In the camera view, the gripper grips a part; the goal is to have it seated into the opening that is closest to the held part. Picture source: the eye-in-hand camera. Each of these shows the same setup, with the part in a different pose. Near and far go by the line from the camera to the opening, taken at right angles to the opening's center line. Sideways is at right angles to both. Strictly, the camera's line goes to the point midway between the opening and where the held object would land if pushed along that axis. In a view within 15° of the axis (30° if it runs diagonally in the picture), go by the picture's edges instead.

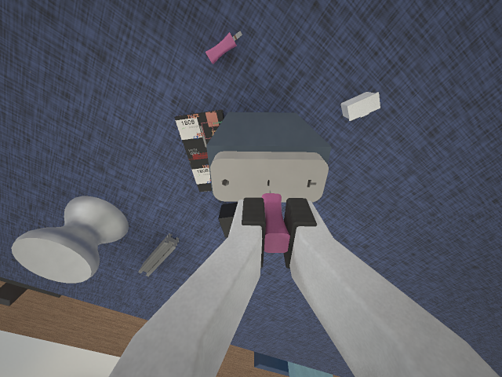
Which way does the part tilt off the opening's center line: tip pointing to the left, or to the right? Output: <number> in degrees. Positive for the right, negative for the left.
0.0
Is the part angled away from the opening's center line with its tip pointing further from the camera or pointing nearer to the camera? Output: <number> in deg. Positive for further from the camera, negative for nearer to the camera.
0.0
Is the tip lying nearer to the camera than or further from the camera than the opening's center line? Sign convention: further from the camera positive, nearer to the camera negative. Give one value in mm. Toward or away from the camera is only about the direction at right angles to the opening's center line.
0.0
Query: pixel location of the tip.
(269, 192)
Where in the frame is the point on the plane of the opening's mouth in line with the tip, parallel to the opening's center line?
(268, 183)

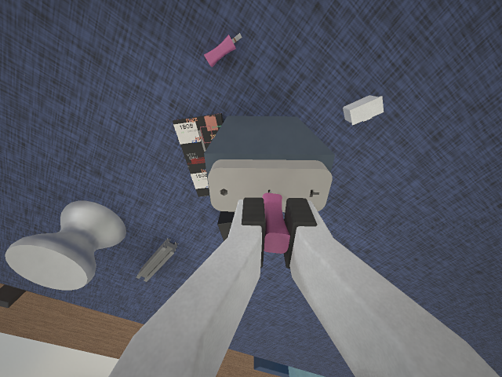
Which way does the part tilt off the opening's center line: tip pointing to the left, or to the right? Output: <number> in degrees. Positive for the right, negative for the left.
0.1
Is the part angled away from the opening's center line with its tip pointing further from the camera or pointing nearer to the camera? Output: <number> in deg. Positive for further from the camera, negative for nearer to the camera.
-0.3
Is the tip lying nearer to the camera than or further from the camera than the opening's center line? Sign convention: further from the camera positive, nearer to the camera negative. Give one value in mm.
-2.0
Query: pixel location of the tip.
(269, 192)
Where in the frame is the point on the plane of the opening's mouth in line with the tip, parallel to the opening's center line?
(269, 189)

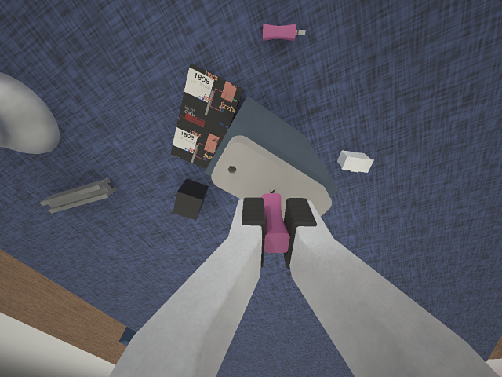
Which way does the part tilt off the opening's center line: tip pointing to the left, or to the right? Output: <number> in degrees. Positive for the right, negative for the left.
-2.2
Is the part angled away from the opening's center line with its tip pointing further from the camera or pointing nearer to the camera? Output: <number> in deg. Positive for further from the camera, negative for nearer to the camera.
0.4
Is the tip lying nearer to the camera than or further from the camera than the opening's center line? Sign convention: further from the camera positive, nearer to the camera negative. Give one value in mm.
-1.1
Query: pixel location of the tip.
(269, 192)
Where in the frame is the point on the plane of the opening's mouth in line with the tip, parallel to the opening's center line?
(269, 191)

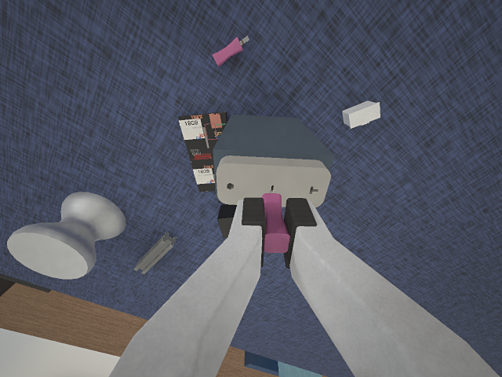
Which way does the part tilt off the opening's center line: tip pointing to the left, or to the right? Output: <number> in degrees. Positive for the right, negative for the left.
0.1
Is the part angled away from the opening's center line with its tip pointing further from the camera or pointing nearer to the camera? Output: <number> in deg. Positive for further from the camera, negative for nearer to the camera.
-0.1
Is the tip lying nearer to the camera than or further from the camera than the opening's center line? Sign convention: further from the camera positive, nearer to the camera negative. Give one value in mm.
-4.6
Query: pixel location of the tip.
(270, 192)
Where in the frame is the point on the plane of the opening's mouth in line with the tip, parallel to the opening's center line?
(268, 182)

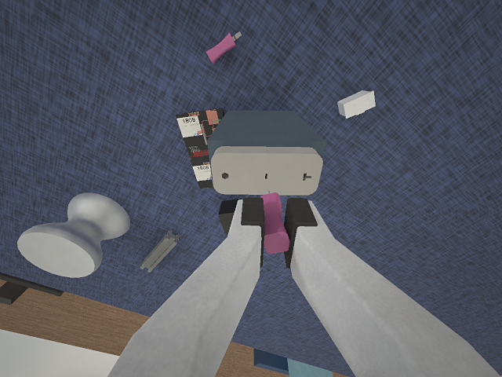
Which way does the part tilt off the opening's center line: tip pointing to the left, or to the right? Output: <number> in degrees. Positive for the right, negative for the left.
-0.4
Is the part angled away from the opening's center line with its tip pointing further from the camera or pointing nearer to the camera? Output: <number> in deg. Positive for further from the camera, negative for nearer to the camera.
0.4
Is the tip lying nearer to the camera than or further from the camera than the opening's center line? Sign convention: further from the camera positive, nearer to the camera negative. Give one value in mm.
0.9
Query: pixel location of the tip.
(269, 193)
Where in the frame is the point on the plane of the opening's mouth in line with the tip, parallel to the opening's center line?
(267, 177)

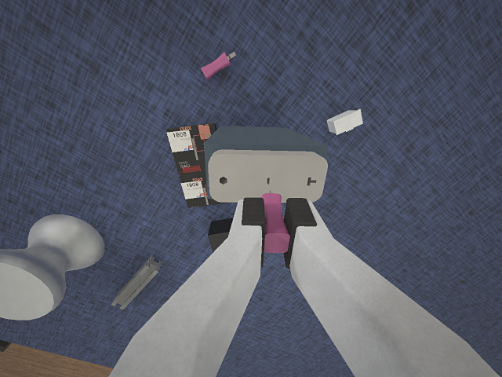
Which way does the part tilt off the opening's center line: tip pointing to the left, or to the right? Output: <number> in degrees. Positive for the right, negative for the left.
7.0
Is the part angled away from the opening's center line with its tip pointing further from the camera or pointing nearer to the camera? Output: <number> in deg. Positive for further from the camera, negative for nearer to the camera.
-6.2
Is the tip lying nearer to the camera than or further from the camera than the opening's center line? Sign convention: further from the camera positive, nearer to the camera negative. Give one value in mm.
3.4
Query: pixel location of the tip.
(269, 192)
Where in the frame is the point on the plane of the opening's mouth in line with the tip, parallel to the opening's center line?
(267, 187)

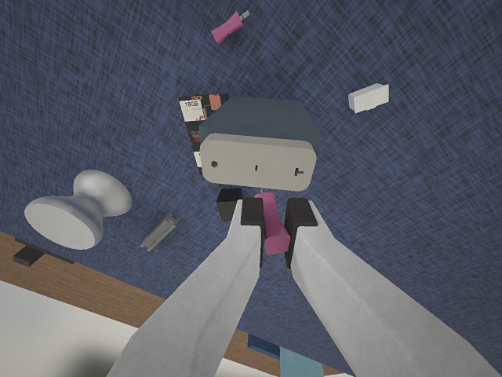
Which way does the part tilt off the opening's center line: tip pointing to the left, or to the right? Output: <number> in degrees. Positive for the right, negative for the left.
-13.3
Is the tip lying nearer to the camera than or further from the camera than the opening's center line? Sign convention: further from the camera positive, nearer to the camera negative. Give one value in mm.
4.3
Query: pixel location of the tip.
(261, 191)
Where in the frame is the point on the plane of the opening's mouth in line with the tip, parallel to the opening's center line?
(263, 175)

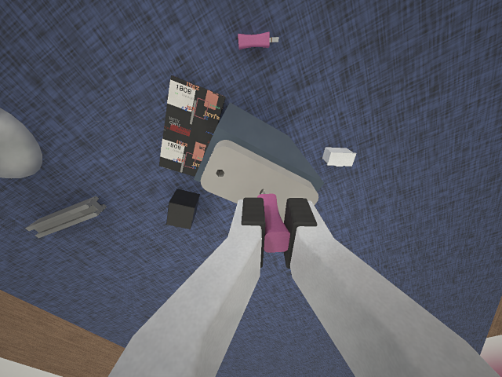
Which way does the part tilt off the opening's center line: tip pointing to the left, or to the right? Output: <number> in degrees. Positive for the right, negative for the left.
-2.9
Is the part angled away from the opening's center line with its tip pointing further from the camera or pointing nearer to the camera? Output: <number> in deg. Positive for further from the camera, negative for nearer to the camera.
0.5
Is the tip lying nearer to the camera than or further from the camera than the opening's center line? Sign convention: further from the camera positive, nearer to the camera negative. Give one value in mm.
-1.6
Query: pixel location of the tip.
(264, 194)
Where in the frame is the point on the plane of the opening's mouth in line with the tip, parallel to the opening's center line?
(263, 189)
